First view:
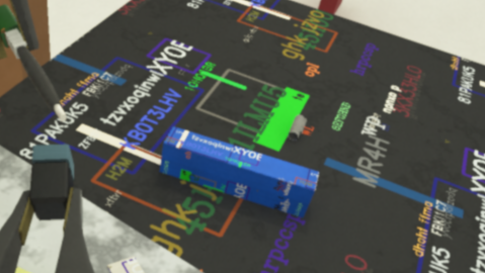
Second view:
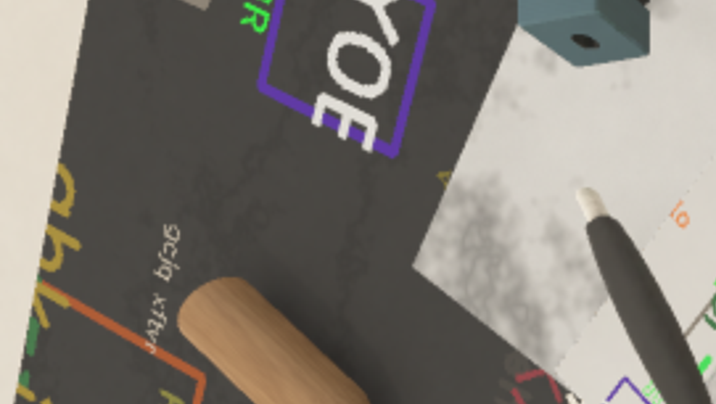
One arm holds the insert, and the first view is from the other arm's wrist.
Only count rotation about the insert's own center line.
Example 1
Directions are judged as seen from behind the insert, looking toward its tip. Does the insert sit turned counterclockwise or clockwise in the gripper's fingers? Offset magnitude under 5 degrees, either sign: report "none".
counterclockwise

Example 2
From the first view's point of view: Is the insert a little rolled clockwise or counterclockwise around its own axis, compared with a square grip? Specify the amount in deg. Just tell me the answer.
21 degrees clockwise
